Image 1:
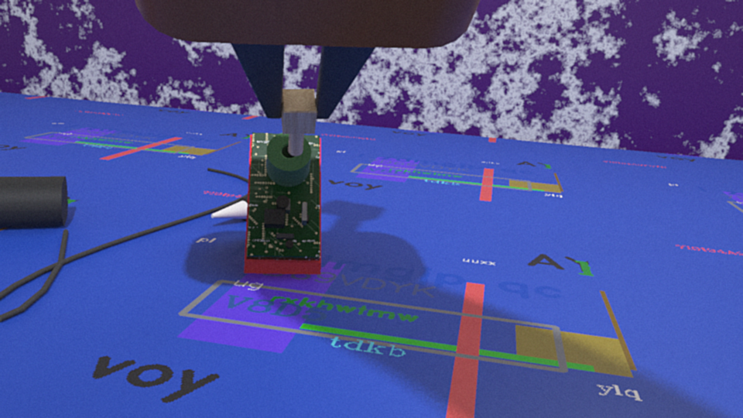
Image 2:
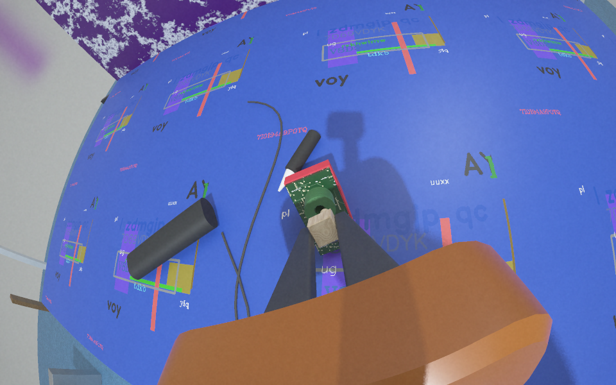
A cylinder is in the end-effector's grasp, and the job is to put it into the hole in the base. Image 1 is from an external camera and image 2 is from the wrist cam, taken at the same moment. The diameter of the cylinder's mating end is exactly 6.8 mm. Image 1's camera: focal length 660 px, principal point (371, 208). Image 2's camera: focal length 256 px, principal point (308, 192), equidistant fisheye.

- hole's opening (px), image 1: (289, 151)
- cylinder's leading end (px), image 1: (295, 150)
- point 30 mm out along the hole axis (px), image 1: (291, 117)
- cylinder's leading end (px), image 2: (325, 213)
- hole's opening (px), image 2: (320, 210)
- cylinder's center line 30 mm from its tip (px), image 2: (324, 230)
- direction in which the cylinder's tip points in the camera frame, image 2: [0.07, -0.23, 0.97]
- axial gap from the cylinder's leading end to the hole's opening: 3.4 mm
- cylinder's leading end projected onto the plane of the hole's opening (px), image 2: (325, 211)
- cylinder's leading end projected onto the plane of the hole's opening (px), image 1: (295, 154)
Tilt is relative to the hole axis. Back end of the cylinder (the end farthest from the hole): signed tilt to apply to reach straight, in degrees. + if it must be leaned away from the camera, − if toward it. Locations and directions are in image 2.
10°
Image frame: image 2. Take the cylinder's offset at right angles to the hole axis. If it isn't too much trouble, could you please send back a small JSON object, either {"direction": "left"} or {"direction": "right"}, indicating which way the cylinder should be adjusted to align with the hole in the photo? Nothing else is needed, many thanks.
{"direction": "left"}
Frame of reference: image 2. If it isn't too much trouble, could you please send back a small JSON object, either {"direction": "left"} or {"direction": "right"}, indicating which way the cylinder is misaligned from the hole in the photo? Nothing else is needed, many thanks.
{"direction": "right"}
